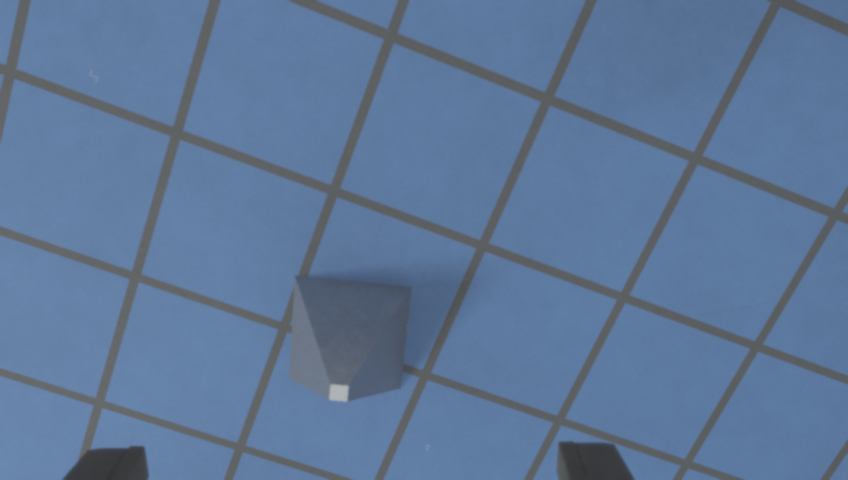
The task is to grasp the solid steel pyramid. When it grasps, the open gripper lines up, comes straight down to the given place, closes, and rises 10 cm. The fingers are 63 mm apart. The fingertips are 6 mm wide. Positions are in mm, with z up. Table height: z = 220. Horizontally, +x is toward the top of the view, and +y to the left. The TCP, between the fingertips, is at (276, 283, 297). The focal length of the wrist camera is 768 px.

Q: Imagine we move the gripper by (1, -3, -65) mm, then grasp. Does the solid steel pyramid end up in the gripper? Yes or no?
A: No

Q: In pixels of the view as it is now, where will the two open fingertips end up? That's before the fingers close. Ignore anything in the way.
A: (252, 288) and (522, 285)

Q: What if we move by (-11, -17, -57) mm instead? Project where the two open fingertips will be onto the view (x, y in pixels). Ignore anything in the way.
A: (311, 351) and (586, 348)
